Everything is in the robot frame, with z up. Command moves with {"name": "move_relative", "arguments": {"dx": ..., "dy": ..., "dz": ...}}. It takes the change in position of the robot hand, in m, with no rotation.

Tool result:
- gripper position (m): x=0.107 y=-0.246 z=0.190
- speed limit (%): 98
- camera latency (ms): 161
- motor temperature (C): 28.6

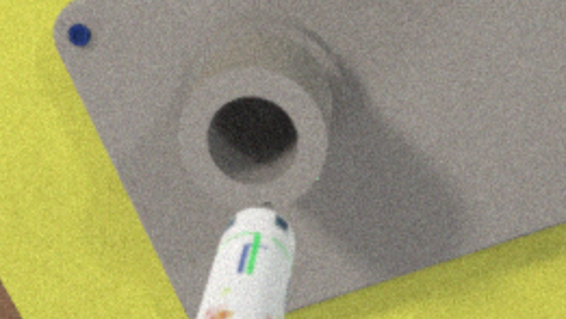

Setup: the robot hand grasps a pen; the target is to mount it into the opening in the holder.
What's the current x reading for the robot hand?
0.107
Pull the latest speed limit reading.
98%
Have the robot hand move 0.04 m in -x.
{"name": "move_relative", "arguments": {"dx": -0.040, "dy": 0.000, "dz": 0.000}}
